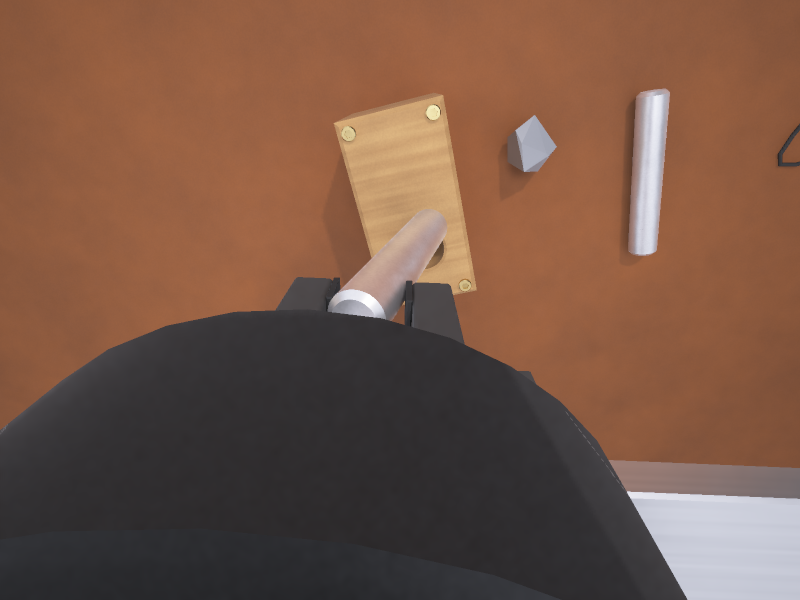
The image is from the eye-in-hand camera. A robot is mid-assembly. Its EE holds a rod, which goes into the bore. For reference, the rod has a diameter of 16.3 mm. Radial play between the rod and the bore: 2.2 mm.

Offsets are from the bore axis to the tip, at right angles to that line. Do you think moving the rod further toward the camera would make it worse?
Yes
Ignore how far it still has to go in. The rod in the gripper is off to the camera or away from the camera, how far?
To the camera, 15.1 mm.
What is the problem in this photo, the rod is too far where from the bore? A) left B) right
B
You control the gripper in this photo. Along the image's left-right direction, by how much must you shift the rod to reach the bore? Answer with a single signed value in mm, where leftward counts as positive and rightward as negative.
+4.5 mm
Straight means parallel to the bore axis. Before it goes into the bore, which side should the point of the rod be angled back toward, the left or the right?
It should be angled back toward the left.
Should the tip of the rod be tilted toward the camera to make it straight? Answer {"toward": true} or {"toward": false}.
{"toward": true}
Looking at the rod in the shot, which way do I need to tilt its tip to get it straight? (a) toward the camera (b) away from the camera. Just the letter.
a
